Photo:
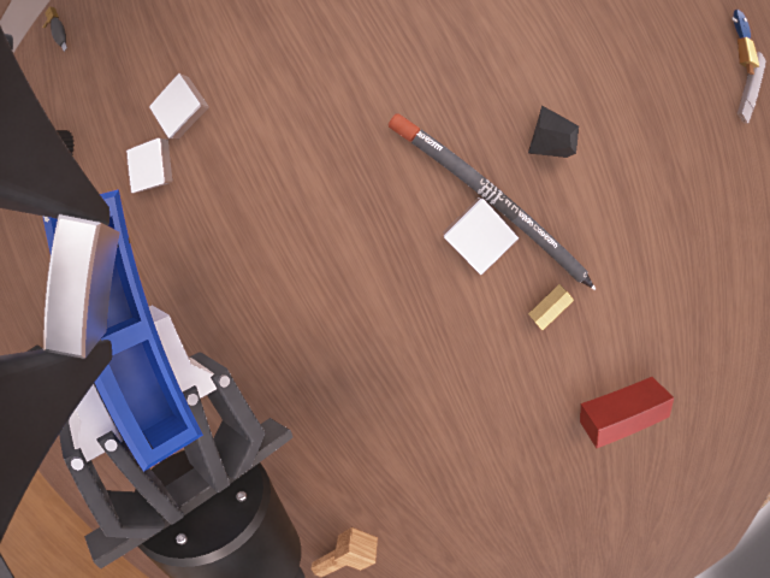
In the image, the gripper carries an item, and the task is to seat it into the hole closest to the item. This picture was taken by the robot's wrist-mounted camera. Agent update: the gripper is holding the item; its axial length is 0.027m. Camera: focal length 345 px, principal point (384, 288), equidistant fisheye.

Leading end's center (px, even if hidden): (95, 279)
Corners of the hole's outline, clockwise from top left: (66, 229), (112, 215), (141, 321), (99, 339)
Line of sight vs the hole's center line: 6°

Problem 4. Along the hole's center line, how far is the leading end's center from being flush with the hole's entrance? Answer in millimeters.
Unclear when looking along the axis: probably 0 to 6 mm. A side view would help.
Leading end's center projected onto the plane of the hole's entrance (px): (95, 279)

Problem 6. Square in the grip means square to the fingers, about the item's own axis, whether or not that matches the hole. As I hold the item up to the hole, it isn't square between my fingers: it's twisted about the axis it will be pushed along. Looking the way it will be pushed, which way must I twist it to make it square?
Counterclockwise

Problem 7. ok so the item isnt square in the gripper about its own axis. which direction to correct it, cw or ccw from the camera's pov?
ccw

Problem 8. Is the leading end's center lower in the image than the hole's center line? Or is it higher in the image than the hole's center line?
Lower

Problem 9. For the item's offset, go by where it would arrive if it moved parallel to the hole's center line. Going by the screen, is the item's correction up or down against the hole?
The correction is up on the screen.

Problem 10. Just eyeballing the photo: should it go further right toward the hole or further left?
It should go further right.

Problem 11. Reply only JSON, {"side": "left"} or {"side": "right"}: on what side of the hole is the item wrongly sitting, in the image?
{"side": "left"}

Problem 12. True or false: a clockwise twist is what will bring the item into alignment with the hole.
False

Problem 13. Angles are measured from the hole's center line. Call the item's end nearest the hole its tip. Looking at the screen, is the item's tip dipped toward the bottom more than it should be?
No

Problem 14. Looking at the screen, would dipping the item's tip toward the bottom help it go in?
Yes
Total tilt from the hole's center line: 18°
